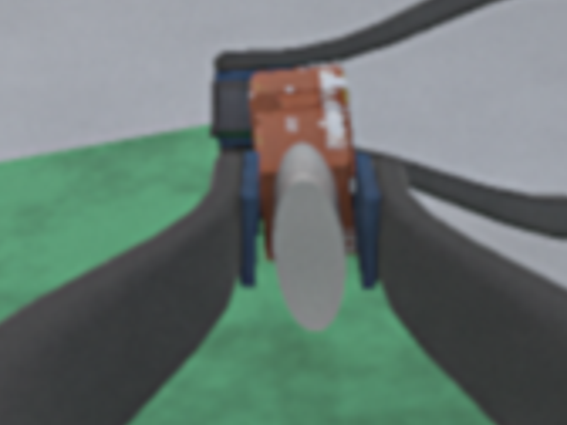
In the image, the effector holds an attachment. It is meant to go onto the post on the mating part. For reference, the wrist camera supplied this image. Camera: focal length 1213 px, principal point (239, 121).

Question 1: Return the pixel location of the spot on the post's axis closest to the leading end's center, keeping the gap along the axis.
(237, 110)
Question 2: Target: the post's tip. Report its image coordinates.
(238, 110)
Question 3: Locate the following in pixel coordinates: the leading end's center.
(301, 113)
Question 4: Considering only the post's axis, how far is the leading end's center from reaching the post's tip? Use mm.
Hard to tell when looking along the axis: roughly 0 to 9 mm. A look from the side would help.
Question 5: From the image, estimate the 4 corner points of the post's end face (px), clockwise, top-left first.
(219, 89), (258, 90), (258, 130), (218, 129)
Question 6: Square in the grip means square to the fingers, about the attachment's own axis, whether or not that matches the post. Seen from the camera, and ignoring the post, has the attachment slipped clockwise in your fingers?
No
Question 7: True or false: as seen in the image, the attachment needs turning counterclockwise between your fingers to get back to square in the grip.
False
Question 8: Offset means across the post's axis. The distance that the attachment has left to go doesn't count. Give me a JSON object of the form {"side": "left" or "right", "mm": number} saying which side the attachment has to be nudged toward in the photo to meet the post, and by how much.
{"side": "left", "mm": 12.8}
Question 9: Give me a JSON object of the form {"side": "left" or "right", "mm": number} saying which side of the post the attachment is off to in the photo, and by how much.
{"side": "right", "mm": 12.8}
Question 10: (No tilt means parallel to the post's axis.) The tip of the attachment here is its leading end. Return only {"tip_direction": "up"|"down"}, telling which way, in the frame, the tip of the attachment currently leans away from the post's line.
{"tip_direction": "up"}
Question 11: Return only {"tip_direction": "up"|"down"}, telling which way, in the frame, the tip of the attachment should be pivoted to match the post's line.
{"tip_direction": "down"}
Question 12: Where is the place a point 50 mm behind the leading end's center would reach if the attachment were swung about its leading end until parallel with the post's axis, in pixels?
(301, 119)
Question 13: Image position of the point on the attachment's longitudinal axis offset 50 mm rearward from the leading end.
(306, 191)
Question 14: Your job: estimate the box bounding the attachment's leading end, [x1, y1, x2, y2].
[251, 64, 351, 161]
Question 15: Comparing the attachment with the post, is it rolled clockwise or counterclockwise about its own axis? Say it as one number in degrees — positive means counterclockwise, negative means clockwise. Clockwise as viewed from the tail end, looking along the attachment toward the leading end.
6
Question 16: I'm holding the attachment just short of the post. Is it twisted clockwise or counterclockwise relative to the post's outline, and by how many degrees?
Counterclockwise, 6 degrees.
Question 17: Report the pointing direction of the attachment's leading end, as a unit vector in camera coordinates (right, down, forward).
[0.04, -0.25, 0.97]
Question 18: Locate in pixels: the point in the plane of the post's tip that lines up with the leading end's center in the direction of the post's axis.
(301, 113)
